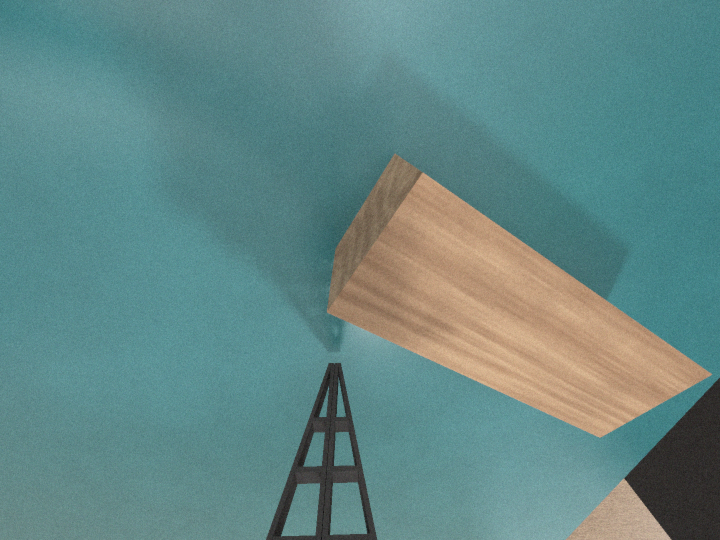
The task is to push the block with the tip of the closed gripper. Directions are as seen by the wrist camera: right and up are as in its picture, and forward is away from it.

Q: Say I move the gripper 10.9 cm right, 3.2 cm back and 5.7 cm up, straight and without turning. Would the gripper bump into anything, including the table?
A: Yes

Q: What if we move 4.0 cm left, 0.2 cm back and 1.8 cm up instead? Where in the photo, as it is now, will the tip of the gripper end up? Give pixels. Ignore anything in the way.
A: (259, 335)
